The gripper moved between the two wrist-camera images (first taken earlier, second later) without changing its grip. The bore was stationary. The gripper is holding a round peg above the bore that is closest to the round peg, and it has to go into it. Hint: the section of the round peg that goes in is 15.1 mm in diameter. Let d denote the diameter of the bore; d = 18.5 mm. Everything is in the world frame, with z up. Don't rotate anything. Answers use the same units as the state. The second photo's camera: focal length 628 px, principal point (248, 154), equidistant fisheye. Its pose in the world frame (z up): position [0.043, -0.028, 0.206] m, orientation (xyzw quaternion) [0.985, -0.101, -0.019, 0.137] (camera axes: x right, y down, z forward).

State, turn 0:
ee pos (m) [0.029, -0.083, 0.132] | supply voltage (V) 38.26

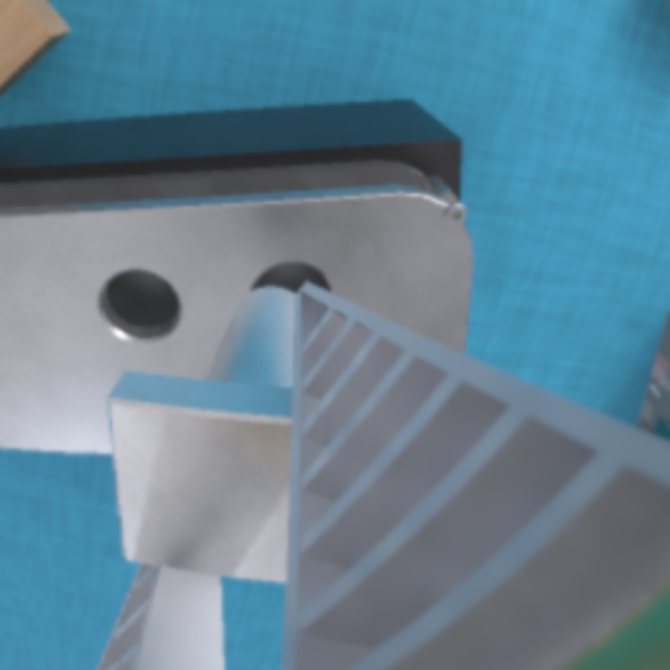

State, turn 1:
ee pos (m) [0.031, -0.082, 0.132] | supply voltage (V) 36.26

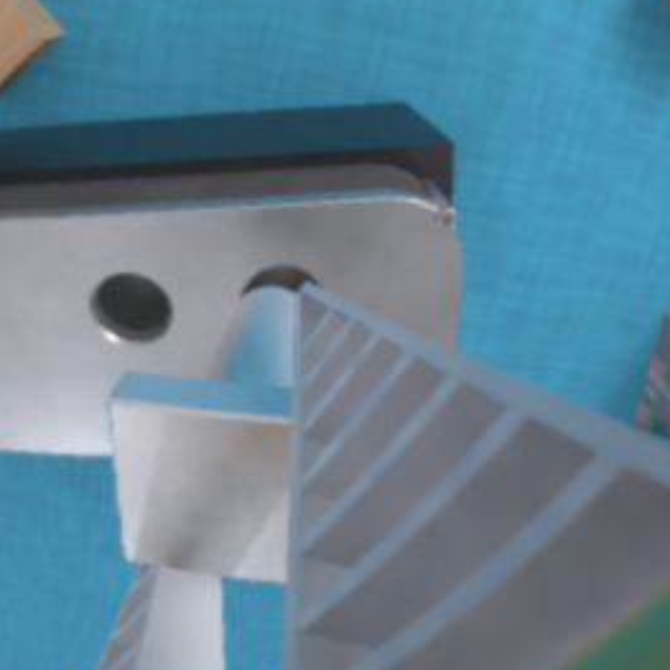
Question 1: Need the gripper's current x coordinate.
0.031 m

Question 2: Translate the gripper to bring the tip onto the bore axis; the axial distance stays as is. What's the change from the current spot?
[0.001, -0.011, 0.000]
